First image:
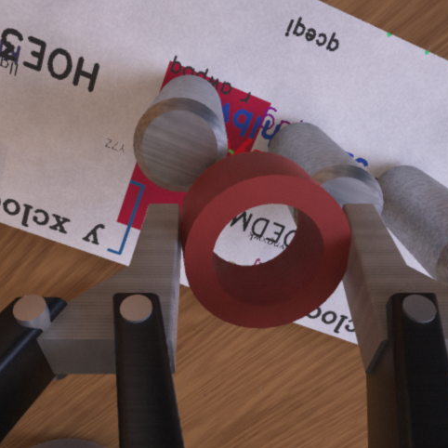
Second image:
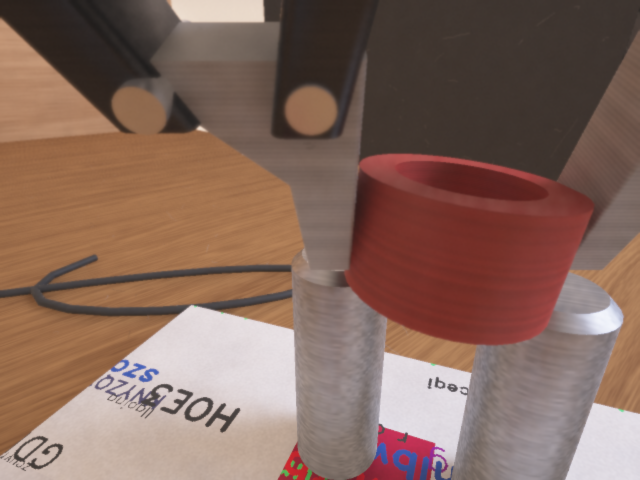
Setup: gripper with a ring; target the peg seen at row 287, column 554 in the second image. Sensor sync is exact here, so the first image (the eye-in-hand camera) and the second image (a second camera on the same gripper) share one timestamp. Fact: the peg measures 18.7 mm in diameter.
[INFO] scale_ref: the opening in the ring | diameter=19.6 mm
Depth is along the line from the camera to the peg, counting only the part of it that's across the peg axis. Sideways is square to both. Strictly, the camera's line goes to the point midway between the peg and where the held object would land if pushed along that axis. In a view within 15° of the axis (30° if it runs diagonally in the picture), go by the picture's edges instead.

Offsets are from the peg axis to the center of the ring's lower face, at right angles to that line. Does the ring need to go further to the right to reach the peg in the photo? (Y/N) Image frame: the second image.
Y
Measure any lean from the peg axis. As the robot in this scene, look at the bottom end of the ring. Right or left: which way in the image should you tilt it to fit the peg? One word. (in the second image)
right
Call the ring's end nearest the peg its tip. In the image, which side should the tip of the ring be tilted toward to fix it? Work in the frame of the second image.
Right
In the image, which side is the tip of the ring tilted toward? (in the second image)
Left
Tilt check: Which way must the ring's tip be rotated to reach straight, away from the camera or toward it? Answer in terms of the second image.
The tip must be rotated 2.8° away from the camera.
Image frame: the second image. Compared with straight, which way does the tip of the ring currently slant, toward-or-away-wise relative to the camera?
Toward the camera
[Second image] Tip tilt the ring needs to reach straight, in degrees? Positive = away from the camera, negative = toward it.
+2.8°
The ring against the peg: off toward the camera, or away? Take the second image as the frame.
toward the camera
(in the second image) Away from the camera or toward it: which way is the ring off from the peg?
toward
